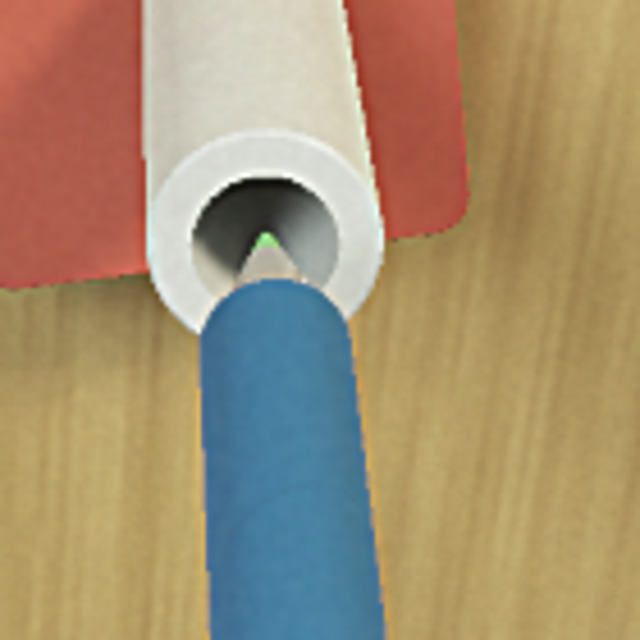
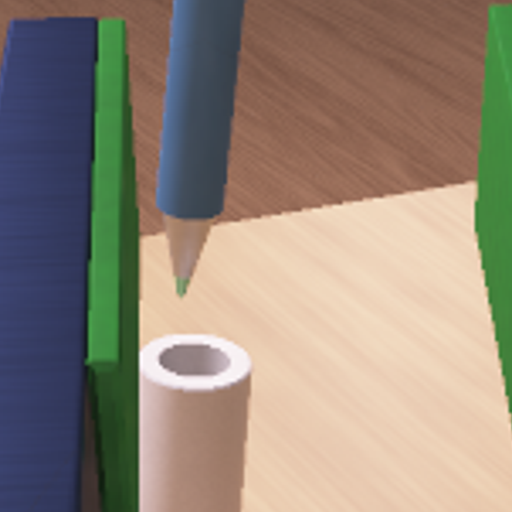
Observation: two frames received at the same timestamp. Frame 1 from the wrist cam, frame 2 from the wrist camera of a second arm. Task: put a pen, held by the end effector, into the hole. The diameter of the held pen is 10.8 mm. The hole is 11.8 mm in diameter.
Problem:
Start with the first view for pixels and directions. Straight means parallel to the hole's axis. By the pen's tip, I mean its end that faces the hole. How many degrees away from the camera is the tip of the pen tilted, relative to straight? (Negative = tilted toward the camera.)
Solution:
-3°

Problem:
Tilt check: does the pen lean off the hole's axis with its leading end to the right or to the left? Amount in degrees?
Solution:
0°

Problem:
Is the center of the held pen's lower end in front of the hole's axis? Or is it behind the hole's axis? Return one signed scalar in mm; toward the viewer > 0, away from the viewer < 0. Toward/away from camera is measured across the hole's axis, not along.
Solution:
4.6

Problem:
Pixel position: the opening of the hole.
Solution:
(265, 247)

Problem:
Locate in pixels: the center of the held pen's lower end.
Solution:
(266, 240)

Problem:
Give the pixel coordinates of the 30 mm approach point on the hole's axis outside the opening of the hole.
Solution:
(282, 425)

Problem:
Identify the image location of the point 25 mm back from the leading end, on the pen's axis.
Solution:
(280, 412)

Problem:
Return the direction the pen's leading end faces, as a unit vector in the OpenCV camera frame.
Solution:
[-0.05, -0.68, 0.73]

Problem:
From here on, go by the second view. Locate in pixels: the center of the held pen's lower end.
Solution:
(180, 296)

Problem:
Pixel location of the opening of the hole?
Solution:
(194, 360)

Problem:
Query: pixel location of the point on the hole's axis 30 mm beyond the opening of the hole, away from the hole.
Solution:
(205, 186)

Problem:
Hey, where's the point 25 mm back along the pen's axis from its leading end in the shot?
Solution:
(194, 154)

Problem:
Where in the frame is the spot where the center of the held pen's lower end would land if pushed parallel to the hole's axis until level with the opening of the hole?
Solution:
(177, 348)

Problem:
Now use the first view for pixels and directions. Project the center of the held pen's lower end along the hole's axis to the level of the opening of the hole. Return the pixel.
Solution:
(261, 190)

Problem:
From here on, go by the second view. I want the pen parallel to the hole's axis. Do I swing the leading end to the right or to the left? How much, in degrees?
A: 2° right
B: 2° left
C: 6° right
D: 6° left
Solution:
A

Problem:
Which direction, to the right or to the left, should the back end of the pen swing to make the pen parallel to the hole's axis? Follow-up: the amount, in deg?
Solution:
Left, 2°
